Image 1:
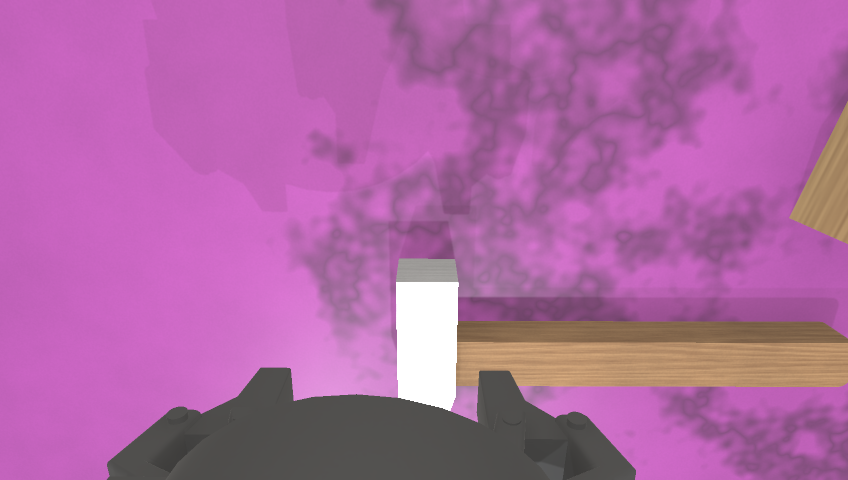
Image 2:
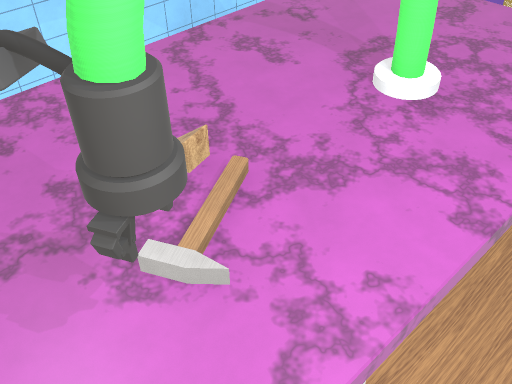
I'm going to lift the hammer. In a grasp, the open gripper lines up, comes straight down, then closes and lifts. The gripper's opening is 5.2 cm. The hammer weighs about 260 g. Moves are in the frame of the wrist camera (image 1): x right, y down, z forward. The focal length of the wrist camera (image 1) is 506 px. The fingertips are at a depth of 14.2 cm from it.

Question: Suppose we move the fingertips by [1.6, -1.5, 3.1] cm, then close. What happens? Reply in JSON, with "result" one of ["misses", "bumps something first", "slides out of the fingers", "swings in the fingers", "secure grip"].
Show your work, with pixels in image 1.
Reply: Open fingertips: [363, 319] and [515, 321]
Their height above the table: 2.4 cm
Way in: clear.
Between the pads: nothing. They close 0.3 cm short of it.
Answer: {"result": "misses"}

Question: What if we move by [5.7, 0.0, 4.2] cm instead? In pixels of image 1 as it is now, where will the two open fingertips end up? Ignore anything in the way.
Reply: [480, 356] and [623, 358]

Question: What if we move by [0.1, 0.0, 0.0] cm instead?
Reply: [295, 390] and [480, 392]

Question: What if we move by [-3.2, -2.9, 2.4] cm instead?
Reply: [214, 281] and [372, 283]
